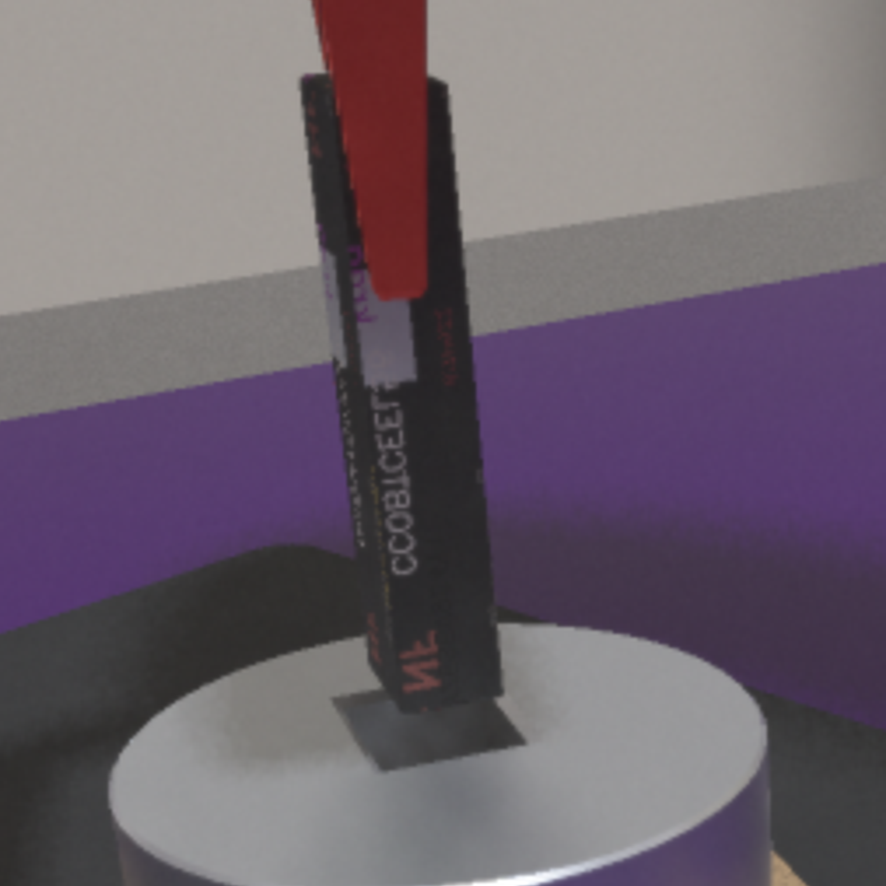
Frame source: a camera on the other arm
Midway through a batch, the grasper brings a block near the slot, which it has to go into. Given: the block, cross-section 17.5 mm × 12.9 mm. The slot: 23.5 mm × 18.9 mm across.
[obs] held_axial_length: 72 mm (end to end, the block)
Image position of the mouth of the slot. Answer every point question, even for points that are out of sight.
[434, 719]

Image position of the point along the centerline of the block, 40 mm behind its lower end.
[401, 366]

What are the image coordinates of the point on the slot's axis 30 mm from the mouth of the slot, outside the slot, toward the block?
[410, 492]

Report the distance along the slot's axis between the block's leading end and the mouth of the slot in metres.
0.0060 m

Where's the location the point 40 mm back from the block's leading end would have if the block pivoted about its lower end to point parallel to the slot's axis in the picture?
[401, 366]

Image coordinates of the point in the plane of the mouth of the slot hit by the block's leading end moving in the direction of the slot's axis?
[440, 726]

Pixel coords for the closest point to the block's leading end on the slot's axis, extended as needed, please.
[429, 675]

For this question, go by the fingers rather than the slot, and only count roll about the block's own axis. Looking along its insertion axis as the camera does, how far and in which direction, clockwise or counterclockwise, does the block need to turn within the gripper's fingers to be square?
It needs to turn 10° clockwise in the fingers.

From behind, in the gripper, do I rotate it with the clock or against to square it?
with

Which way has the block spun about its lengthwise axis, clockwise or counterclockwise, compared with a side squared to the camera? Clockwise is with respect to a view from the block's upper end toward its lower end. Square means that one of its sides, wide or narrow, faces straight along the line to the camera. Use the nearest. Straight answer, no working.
counterclockwise

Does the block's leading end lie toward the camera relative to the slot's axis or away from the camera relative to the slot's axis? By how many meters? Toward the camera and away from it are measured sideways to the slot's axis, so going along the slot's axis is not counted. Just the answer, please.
toward, 0.0026 m

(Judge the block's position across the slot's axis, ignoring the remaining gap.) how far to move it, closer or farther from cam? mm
farther, 2.6 mm

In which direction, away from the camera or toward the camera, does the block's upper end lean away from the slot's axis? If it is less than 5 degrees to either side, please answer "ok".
ok
